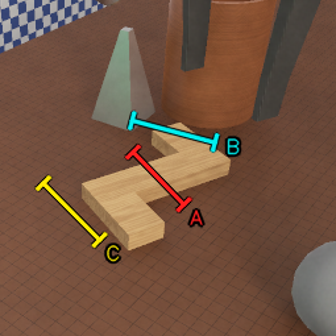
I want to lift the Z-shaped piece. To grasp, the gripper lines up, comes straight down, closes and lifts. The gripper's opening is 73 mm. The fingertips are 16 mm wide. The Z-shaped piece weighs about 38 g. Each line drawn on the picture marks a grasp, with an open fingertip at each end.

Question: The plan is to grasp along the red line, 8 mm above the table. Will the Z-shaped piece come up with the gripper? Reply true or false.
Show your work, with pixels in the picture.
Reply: Open fingertips: (133, 152) and (183, 204)
Way in: clear.
The fingers overlap it by 5 mm from their tips.
Width at the pads: 27 mm
Once gripped, the pads press on it head-on.
Weight: about 38 g
Center of mass: (157, 178), 1 mm horizontally from the middle of where it's gripped
The pads can hold that.
Answer: true
